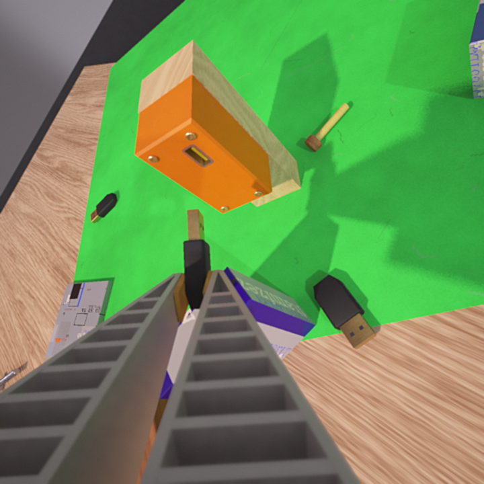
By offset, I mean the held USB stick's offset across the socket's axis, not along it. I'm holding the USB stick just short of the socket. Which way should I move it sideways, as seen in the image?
Right.

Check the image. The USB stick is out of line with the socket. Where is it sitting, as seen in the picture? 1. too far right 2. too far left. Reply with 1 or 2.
2

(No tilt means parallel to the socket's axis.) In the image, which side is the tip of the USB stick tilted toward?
Left

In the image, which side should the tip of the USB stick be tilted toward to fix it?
Right

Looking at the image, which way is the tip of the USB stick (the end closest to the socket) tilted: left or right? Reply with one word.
left

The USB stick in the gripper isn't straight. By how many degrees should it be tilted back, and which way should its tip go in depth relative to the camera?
18.1°, tip away from the camera
